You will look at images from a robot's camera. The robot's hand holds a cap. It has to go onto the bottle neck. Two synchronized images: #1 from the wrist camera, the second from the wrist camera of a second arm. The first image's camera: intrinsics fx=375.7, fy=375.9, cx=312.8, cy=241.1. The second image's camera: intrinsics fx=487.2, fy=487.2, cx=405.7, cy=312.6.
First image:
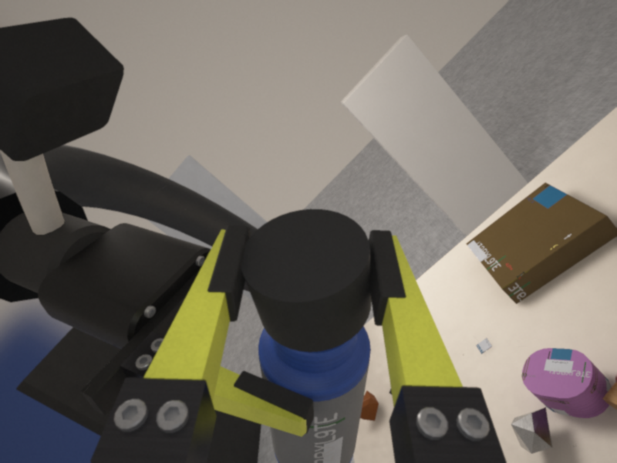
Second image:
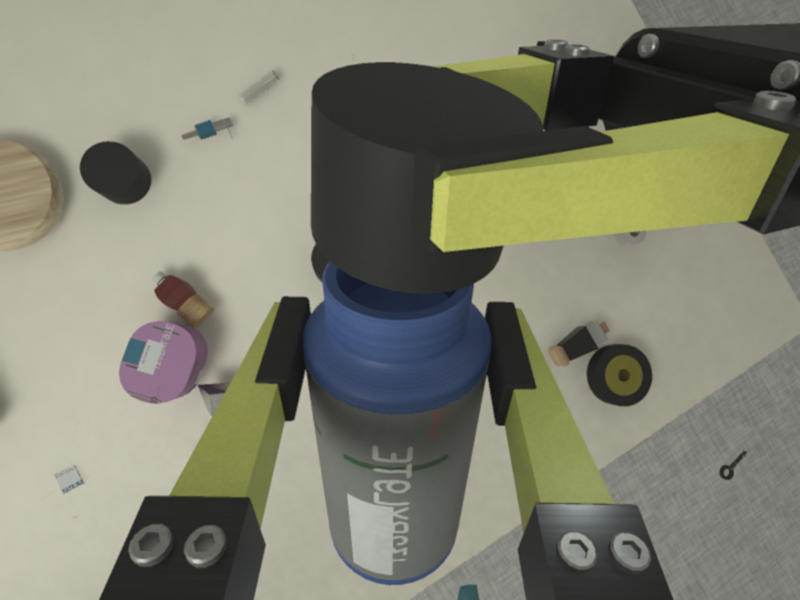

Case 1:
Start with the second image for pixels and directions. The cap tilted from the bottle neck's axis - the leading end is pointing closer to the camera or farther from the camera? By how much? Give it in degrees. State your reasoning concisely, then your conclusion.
If it were straight, the cap would be seen about 61° from end-on
It's seen about 56° from end-on
Its tail end leans 61 - 56 = 5° closer to the camera, so its leading end points farther from the camera
=> farther, 5°
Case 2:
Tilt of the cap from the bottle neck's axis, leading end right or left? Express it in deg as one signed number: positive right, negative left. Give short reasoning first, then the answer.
Leading end at [407, 230]
20 mm back along its center line: [423, 137]
If it were straight, that would be at [410, 132]
The difference has a component of 13.0 px right
At about 5.57 px/mm, that's 13.0 / 5.57 = 2.3 mm
Its tail end leans asin(2.3 / 20) = 7° that way, so its leading end points left
=> -7
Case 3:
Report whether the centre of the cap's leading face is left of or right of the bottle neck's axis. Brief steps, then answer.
Leading end at [407, 230], bottle neck at [398, 273]
Gap along the axis ≈ 10.2 mm
Pushed straight on, it lands at [406, 271]
Its miss has a component of 7.8 px right
Scale that way ≈ 4.57 px/mm
Offset = 7.8 / 4.57 = 1.7 mm
=> right
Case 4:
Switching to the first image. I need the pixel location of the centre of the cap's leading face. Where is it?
[314, 301]
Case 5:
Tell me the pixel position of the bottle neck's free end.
[314, 316]
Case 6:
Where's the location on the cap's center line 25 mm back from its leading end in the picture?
[304, 252]
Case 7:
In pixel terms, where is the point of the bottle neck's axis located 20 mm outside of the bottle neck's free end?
[314, 278]
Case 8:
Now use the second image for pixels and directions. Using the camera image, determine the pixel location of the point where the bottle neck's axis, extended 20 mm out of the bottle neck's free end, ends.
[400, 187]
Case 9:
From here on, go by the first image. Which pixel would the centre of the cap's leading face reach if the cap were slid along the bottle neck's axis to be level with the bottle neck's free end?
[314, 320]
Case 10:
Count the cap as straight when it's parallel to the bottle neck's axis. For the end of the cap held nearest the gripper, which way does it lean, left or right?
left
